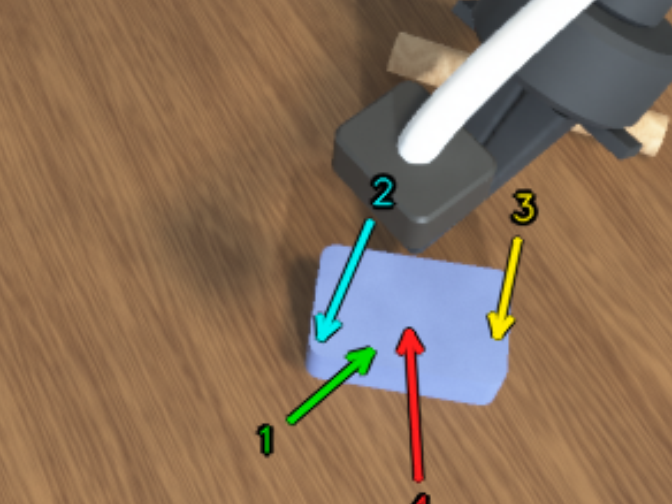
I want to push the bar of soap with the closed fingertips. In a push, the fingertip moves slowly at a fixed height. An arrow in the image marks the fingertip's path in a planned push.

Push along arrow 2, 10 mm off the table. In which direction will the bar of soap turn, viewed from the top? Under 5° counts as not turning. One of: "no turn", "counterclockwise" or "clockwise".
counterclockwise
